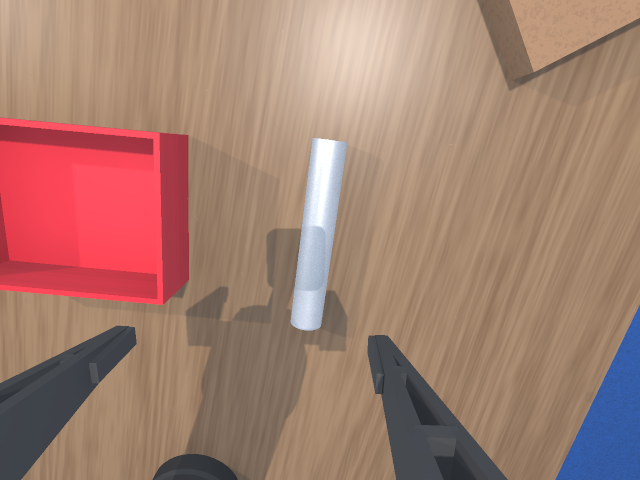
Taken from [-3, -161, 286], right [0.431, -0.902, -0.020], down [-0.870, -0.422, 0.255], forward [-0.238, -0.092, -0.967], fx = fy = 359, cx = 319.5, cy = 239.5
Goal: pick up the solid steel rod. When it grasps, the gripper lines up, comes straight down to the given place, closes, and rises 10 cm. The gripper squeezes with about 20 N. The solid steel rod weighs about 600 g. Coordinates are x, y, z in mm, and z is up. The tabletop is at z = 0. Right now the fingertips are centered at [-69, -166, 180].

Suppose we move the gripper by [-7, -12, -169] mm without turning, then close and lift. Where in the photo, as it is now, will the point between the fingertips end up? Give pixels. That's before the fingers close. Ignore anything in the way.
[306, 241]

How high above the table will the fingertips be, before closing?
11 mm

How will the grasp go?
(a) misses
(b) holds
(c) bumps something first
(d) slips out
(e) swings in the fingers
b

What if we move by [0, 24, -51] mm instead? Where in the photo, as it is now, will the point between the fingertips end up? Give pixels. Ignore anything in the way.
[226, 260]

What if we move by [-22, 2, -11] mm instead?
[230, 368]
